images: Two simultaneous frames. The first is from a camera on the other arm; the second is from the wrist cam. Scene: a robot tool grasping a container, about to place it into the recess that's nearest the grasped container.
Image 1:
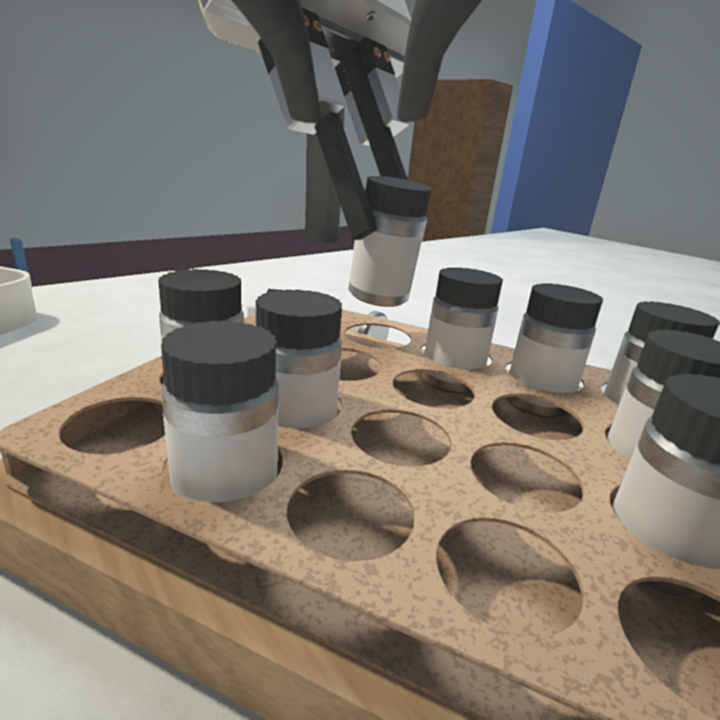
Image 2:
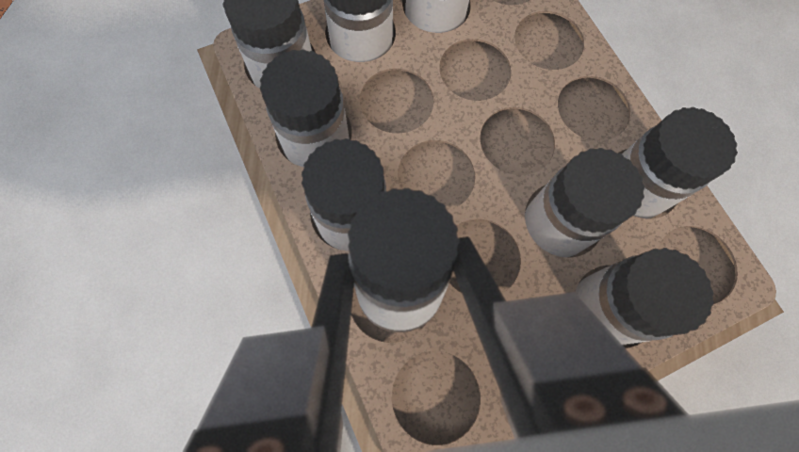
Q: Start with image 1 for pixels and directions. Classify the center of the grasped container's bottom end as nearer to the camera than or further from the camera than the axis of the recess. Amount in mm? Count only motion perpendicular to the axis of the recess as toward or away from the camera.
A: Nearer, 2 mm
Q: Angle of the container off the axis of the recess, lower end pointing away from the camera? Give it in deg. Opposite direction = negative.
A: 3
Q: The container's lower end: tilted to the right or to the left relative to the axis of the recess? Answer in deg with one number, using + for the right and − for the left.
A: -4
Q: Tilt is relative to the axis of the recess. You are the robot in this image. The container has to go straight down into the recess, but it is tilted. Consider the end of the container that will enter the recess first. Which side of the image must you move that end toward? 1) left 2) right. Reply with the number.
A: 2
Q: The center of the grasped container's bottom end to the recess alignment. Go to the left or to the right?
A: Right
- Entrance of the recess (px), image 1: [377, 334]
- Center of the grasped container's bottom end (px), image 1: [377, 296]
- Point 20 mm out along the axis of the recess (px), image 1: [381, 299]
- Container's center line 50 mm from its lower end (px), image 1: [396, 198]
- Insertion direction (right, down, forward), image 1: [-0.09, 0.91, 0.41]
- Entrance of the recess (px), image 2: [391, 299]
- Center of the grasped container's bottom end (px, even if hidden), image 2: [399, 291]
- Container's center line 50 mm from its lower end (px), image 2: [402, 246]
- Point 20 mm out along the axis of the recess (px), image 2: [391, 291]
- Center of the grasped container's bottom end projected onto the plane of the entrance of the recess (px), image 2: [397, 299]
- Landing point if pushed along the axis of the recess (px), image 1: [373, 335]
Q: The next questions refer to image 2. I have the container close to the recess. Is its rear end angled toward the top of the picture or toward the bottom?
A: Top
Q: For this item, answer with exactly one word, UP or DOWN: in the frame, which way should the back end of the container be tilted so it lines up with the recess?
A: DOWN
